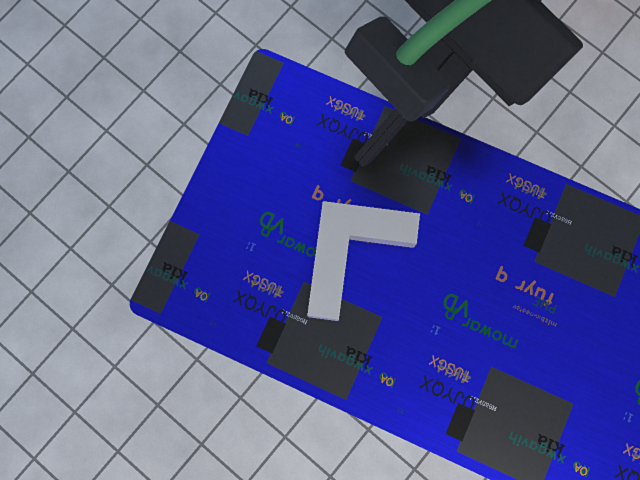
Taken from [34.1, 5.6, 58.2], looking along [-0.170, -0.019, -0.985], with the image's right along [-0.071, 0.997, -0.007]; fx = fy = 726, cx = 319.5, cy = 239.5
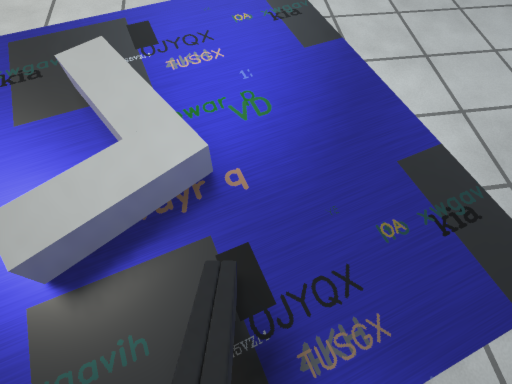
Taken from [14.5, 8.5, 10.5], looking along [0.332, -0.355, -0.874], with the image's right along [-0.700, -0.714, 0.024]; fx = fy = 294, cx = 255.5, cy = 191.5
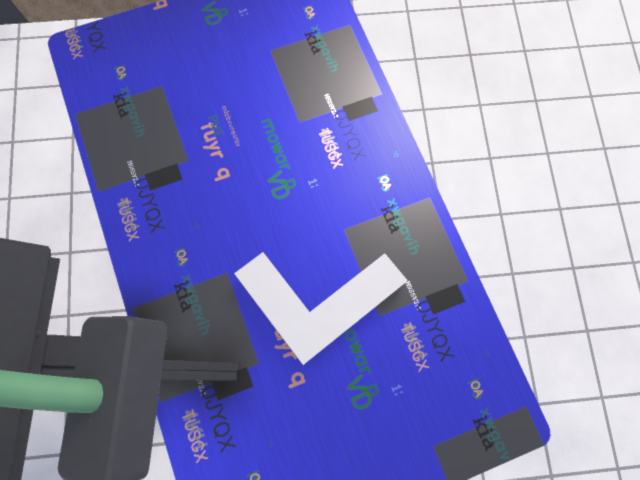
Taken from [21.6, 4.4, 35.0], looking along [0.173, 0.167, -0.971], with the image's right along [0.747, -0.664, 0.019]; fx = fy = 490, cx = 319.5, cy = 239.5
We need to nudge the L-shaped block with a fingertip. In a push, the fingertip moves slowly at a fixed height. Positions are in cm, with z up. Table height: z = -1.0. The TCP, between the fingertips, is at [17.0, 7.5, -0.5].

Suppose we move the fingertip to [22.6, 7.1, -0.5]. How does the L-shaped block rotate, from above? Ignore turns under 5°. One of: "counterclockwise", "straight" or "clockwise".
straight

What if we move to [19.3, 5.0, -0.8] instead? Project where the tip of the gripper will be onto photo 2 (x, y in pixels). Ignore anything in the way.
[229, 199]

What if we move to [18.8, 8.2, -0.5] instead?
[176, 255]

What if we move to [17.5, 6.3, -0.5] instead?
[235, 245]

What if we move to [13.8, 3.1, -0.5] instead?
[361, 257]

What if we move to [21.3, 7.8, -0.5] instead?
[146, 206]

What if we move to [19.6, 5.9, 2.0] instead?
[201, 172]
